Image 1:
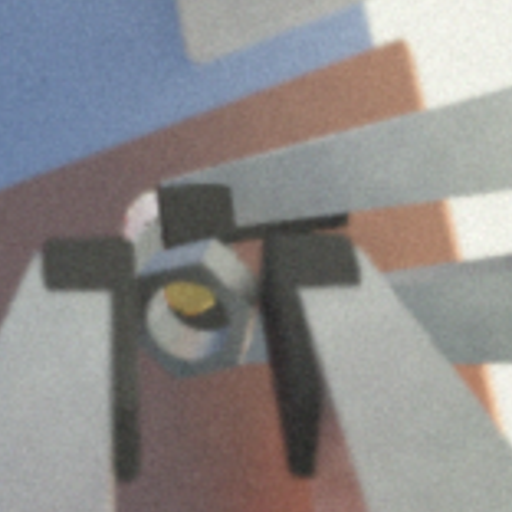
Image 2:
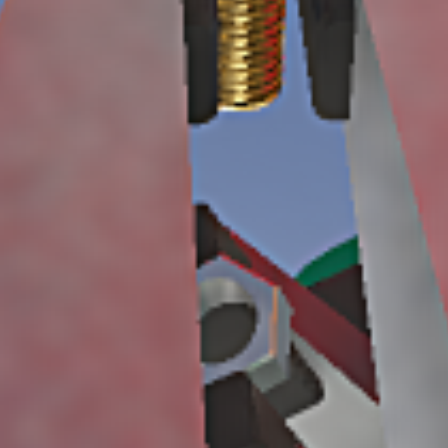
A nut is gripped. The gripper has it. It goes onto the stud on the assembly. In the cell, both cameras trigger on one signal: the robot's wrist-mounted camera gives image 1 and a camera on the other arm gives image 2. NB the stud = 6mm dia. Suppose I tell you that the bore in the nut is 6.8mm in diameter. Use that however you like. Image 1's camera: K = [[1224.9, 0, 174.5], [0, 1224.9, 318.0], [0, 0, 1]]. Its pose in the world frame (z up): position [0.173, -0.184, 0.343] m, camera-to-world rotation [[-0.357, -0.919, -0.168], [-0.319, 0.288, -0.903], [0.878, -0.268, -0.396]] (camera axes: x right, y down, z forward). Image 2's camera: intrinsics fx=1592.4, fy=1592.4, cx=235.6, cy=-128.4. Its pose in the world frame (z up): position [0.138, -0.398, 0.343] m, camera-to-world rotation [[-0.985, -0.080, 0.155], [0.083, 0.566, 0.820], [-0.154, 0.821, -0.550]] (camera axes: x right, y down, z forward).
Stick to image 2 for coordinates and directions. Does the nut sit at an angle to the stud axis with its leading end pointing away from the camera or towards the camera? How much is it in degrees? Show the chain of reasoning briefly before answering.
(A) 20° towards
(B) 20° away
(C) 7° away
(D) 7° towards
Leading end at [214, 320]
10 mm back along its center line: [244, 364]
If it were straight, that would be at [213, 406]
The difference has a component of 34.5 px away from the camera
At about 10.04 px/mm, that's 34.5 / 10.04 = 3.4 mm
Its tail end leans asin(3.4 / 10) = 20° that way, so its leading end points towards the camera
=> A
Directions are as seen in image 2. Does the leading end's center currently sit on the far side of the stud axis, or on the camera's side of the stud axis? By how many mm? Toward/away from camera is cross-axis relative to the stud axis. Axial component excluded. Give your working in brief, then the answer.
Leading end at [214, 320], stud at [240, 85]
Gap along the axis ≈ 23.5 mm
Pushed straight on, it lands at [216, 86]
Its miss has a component of 1.5 px towards the camera
Scale that way ≈ 9.51 px/mm
Offset = 1.5 / 9.51 = 0.2 mm
=> camera's side, 0.2 mm
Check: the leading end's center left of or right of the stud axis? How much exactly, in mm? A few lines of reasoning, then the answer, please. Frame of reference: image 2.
Leading end at [214, 320], stud at [240, 85]
Gap along the axis ≈ 23.5 mm
Pushed straight on, it lands at [216, 86]
Its miss has a component of 23.9 px left
Scale that way ≈ 14.51 px/mm
Offset = 23.9 / 14.51 = 1.6 mm
=> left, 1.6 mm
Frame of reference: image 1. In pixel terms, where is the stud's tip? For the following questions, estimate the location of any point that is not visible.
[190, 285]
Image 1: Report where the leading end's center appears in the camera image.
[203, 295]
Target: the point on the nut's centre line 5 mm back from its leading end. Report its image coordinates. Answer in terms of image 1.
[188, 321]
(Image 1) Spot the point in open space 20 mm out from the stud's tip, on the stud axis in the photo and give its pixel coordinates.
[202, 309]
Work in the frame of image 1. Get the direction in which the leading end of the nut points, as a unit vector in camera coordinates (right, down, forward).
[0.25, -0.43, 0.87]
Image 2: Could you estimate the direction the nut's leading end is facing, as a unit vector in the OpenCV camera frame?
[-0.24, -0.58, -0.78]
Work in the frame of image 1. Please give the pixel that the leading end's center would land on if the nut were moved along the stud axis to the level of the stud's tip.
[188, 269]
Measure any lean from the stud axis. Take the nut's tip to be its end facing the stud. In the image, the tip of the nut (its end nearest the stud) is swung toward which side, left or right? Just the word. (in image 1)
right
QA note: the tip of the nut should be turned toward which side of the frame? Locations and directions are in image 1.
Left
